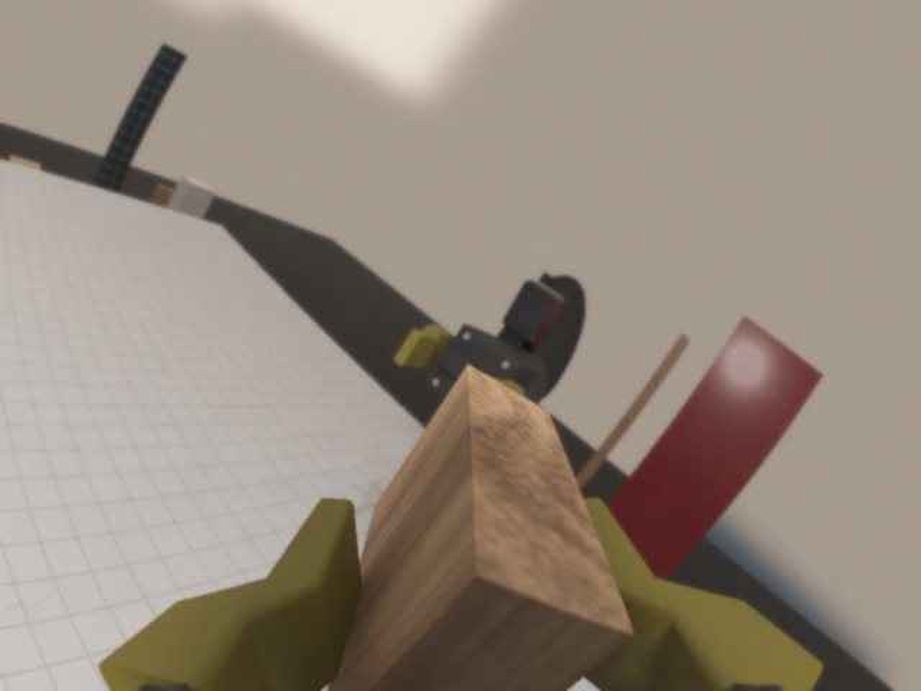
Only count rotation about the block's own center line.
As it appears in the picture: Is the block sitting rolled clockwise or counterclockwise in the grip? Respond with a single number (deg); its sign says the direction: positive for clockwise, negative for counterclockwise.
32
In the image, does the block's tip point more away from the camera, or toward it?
Away
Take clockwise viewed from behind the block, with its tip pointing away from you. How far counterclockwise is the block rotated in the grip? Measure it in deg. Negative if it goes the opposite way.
-32
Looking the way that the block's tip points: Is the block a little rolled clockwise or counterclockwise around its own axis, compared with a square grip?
Clockwise
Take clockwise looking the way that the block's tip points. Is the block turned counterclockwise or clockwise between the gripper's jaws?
Clockwise
